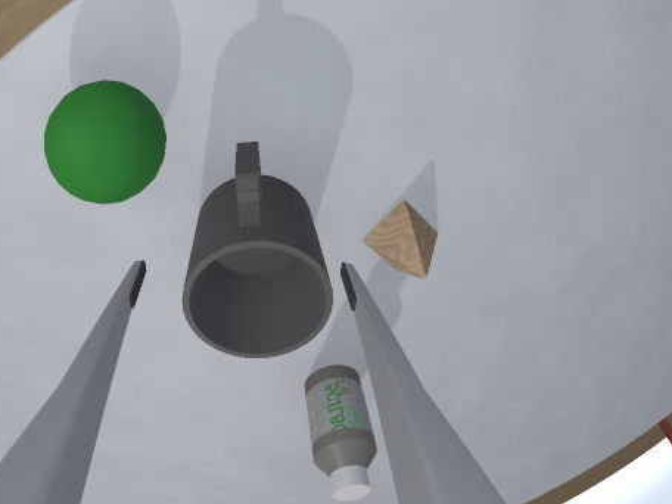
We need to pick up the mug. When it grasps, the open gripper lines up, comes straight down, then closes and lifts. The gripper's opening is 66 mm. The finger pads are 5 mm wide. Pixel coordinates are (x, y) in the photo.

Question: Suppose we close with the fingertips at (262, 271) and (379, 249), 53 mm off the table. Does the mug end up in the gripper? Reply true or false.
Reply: true
